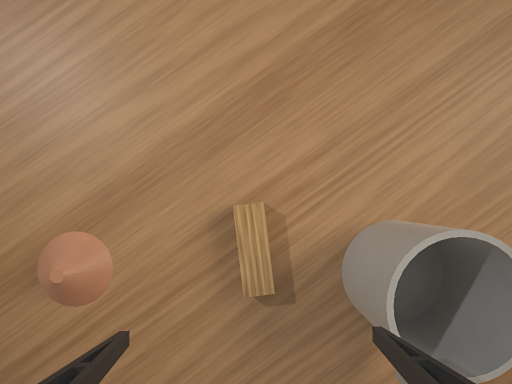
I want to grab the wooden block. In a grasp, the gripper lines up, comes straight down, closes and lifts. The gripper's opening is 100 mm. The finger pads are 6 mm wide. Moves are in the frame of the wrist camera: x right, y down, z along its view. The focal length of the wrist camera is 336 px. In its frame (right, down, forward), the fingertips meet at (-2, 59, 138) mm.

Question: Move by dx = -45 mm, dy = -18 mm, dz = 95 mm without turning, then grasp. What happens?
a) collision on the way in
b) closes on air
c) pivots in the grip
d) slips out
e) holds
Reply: a
